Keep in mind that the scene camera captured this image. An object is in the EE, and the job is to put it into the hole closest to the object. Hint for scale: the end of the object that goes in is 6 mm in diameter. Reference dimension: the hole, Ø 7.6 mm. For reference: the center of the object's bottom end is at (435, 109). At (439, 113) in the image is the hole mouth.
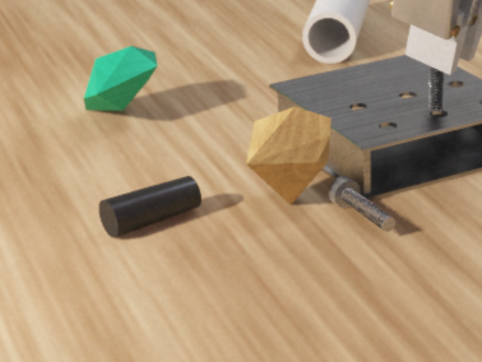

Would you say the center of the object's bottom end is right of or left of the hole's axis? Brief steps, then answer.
Tip at (435, 109), hole at (439, 113)
Gap along the axis ≈ 0.3 mm
Pushed straight in, it lands at (435, 110)
Its miss has a component of 4.0 px left
Scale that way ≈ 2.49 px/mm
Offset = 4.0 / 2.49 = 1.6 mm
Final answer: left
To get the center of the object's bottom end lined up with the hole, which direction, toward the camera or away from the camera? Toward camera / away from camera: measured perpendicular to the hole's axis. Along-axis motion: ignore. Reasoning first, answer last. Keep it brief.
Tip at (435, 109), hole at (439, 113)
Gap along the axis ≈ 0.3 mm
Pushed straight in, it lands at (435, 110)
Its miss has a component of 3.7 px away from the camera
Scale that way ≈ 0.95 px/mm
Offset = 3.7 / 0.95 = 3.9 mm
Final answer: toward
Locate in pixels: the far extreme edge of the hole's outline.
(439, 110)
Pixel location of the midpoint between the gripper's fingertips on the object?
(439, 56)
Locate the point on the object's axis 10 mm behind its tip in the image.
(436, 85)
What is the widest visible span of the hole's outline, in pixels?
19 px
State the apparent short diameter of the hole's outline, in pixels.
7 px
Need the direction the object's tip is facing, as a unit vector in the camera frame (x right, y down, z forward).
[-0.01, 0.91, 0.42]
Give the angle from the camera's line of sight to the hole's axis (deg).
68°
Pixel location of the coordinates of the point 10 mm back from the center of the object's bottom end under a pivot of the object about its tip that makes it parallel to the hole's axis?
(435, 86)
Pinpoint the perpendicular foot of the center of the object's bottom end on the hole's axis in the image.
(439, 113)
